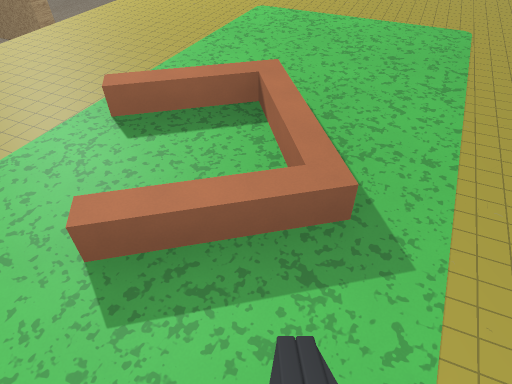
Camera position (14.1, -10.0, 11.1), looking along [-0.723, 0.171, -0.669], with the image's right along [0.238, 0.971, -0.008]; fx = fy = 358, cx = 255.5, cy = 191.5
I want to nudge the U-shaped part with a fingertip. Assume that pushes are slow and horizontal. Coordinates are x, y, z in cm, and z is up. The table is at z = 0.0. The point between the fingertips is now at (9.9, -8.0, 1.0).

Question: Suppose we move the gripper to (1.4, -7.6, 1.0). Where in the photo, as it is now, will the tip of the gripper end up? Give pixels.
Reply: (242, 166)

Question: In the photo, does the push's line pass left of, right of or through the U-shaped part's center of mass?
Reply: Through it

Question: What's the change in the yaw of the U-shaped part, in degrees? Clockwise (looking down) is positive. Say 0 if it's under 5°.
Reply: 0

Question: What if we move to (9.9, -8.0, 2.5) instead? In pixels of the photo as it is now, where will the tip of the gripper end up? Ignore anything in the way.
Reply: (298, 321)
